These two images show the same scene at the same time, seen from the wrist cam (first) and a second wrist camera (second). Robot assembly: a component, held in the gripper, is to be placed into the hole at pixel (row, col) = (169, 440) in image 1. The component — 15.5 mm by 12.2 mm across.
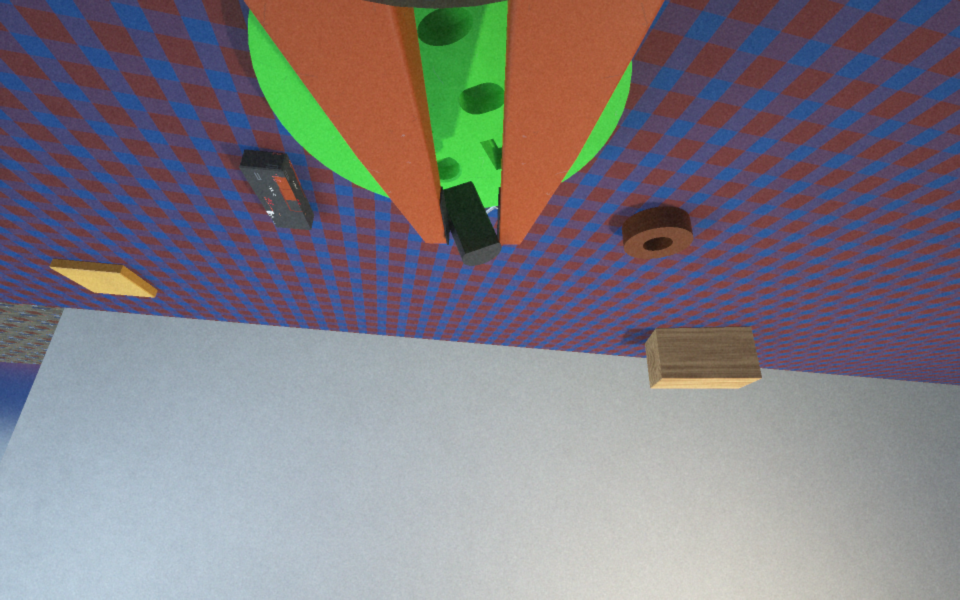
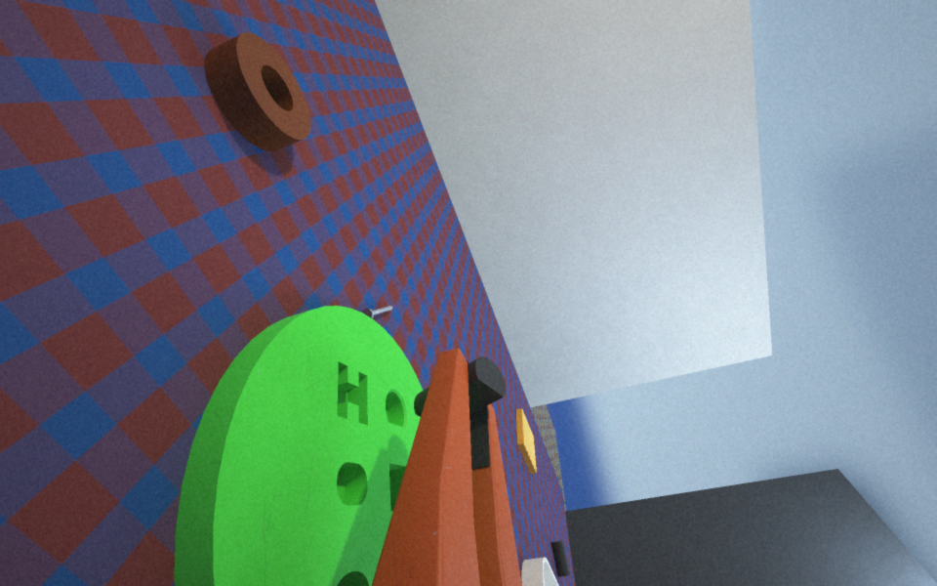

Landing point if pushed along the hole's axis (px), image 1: (458, 153)
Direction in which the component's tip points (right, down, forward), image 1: [-0.35, -0.86, 0.37]
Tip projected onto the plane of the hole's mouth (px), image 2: (383, 422)
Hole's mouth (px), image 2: (396, 411)
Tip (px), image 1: (456, 192)
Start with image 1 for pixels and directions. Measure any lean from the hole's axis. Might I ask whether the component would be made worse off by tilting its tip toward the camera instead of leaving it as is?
No
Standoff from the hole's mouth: 19.2 mm
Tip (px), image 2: (429, 411)
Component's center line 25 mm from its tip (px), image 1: (477, 244)
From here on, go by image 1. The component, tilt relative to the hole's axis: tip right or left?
Left
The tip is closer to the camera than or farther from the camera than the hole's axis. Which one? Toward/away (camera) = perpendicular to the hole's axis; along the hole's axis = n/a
Closer
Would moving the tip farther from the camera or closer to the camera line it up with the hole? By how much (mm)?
Farther, 11.0 mm
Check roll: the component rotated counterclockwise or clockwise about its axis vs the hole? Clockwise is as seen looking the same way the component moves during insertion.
Clockwise
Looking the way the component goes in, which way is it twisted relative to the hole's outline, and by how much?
Clockwise, 22°
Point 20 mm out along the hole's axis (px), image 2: (441, 401)
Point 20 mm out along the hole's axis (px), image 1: (437, 208)
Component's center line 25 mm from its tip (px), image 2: (480, 383)
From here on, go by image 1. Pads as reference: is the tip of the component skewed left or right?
Left
